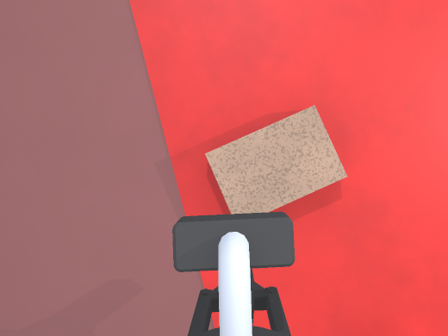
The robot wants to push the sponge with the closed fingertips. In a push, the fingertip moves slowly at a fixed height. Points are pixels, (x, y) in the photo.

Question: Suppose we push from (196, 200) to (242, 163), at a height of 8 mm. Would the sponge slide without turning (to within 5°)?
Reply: No
